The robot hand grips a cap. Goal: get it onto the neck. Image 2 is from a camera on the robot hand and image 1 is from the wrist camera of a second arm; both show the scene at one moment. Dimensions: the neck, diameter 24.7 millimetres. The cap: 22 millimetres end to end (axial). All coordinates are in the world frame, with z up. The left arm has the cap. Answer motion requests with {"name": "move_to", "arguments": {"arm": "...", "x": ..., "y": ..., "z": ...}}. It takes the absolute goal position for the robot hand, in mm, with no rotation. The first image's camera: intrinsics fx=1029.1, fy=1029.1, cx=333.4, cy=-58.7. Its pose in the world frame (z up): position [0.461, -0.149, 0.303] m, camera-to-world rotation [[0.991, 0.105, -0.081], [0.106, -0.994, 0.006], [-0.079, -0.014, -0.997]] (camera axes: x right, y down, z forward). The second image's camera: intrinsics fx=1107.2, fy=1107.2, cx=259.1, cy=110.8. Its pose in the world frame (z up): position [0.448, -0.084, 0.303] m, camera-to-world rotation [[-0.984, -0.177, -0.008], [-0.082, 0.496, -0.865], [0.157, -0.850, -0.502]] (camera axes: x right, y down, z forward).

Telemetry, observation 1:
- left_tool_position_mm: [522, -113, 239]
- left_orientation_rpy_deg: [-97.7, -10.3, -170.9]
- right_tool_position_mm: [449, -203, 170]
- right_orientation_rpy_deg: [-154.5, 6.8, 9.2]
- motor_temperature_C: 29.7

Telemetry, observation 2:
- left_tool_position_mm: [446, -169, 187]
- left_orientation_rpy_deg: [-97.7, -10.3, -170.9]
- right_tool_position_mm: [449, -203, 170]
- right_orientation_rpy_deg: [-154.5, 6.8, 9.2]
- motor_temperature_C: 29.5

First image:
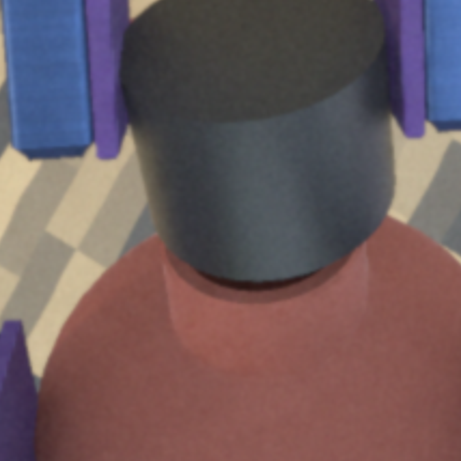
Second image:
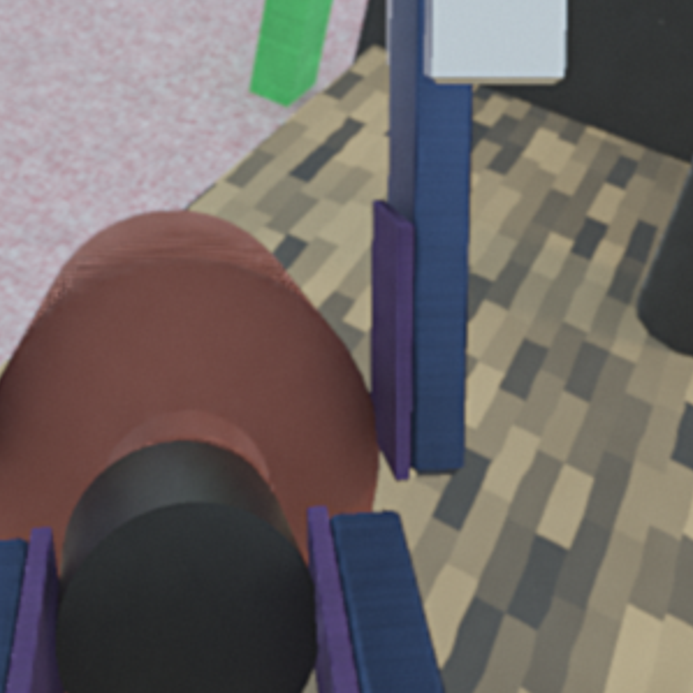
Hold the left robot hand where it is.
{"name": "move_to", "arguments": {"arm": "left", "x": 446, "y": -169, "z": 187}}

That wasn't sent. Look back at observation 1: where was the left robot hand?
[522, -113, 239]
